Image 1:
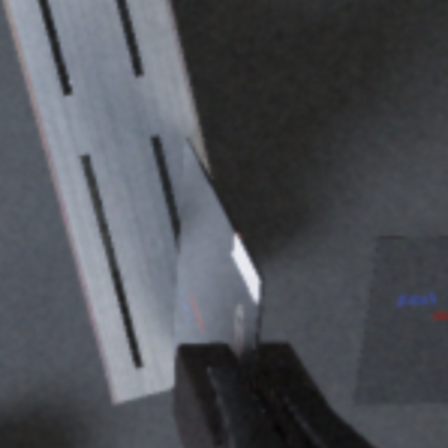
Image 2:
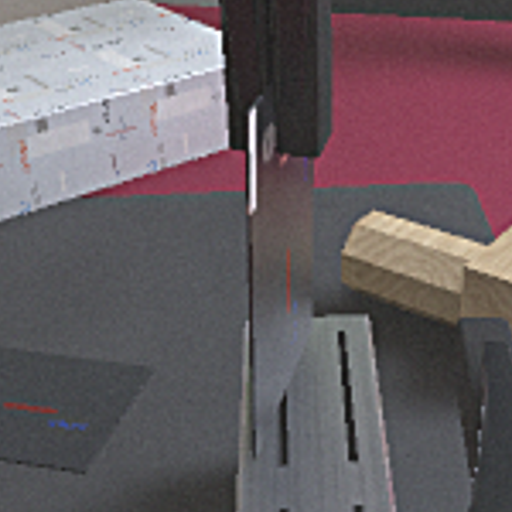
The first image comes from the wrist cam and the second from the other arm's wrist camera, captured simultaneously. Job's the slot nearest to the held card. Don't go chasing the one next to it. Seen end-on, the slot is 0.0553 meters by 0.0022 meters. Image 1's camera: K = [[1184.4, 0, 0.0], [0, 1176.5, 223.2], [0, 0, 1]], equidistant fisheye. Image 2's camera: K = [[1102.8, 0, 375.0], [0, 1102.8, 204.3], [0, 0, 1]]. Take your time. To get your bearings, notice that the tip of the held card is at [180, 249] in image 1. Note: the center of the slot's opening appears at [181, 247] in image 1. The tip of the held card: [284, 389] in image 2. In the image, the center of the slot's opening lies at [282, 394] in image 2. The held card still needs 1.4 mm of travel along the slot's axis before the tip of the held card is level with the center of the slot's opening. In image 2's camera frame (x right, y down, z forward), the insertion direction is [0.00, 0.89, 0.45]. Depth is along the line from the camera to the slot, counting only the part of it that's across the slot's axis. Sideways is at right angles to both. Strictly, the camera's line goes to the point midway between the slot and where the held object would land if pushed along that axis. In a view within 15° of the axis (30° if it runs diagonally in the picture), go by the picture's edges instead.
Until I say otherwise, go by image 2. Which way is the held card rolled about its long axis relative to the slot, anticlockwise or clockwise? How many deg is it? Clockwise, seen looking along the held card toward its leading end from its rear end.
15.4 degrees clockwise
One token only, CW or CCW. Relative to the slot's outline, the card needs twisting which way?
CCW
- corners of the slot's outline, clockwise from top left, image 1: [150, 138], [159, 135], [209, 348], [200, 350]
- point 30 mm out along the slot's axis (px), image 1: [205, 298]
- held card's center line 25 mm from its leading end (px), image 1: [196, 291]
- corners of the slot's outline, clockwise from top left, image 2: [278, 334], [286, 334], [288, 465], [278, 466]
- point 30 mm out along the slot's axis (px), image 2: [278, 292]
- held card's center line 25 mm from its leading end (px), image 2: [284, 305]
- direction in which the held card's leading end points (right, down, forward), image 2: [-0.04, 0.89, 0.46]
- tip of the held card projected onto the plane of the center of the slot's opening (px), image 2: [284, 394]
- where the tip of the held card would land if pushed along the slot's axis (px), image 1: [179, 247]
